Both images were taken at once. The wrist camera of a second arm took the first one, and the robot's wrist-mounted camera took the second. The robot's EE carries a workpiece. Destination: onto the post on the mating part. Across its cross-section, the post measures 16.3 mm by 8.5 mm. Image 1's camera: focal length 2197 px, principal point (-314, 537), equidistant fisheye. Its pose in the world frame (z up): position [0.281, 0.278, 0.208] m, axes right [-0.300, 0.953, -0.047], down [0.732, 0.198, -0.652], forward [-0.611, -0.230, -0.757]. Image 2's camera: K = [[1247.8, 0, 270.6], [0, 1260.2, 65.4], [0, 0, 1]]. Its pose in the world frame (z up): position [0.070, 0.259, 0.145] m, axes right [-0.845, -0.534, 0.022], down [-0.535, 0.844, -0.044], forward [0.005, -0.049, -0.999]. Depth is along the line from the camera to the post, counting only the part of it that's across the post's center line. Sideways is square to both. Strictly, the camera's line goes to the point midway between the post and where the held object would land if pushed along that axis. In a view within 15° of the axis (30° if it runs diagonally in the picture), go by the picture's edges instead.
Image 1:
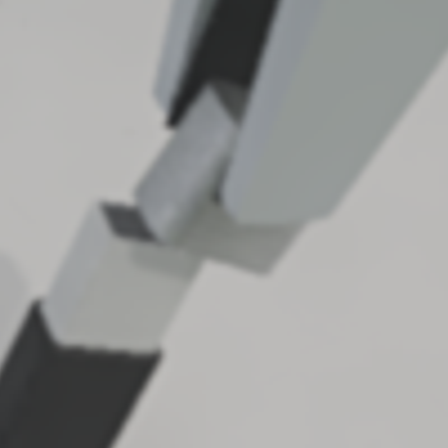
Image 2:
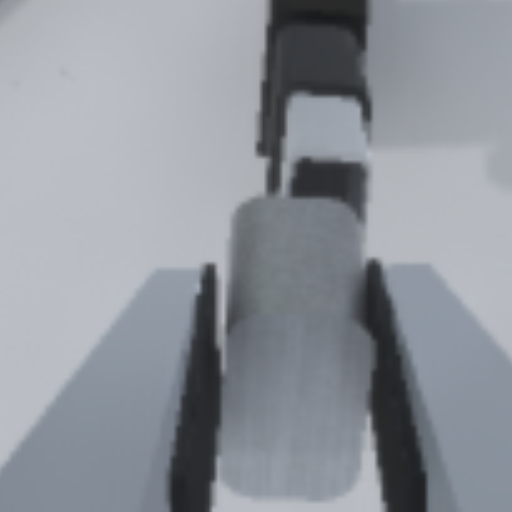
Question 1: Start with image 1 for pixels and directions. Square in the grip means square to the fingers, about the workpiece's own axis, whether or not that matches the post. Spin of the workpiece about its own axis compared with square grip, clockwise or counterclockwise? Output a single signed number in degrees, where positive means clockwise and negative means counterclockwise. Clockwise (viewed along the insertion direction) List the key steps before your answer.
Across its leading end, its midline runs from (141, 214) to (259, 251)
Square in the fingers, that would run from (143, 219) to (256, 246)
So it's rolled about 5° clockwise
Answer: 5

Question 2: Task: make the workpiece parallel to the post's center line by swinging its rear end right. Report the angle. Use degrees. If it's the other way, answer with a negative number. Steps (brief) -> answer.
Leading end at (201, 233)
10 mm back along its center line: (242, 177)
If it were straight, that would be at (232, 175)
The difference has a component of 9.9 px right
At about 7.64 px/mm, that's 9.9 / 7.64 = 1.3 mm
Its rear end leans asin(1.3 / 10) = 7° that way, so its leading end points left
Answer: -7

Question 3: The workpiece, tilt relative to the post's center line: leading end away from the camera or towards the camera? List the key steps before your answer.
Leading end at (201, 233)
10 mm back along its center line: (242, 177)
If it were straight, that would be at (232, 175)
The difference has a component of 4.5 px away from the camera
At about 3.71 px/mm, that's 4.5 / 3.71 = 1.2 mm
Its rear end leans asin(1.2 / 10) = 7° that way, so its leading end points towards the camera
Answer: Towards
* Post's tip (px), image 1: (152, 225)
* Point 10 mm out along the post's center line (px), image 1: (181, 167)
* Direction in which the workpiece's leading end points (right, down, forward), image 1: [-0.42, 0.67, 0.61]
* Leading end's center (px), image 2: (290, 282)
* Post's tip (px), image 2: (324, 225)
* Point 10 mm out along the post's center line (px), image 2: (327, 267)
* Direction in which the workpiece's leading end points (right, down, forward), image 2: [0.00, -0.44, 0.90]
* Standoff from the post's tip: 2.0 mm
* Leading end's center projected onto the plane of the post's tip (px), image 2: (290, 274)
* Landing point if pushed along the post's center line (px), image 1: (195, 244)

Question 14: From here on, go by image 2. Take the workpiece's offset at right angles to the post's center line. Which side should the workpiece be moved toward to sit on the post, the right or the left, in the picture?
right

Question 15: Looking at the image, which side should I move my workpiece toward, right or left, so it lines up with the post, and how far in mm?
Right, 3.8 mm

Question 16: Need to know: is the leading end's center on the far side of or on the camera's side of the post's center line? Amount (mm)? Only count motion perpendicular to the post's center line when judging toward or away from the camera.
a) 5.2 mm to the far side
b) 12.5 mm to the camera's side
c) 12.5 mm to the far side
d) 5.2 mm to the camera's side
a

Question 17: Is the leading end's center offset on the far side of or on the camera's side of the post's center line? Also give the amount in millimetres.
Far side, 5.2 mm
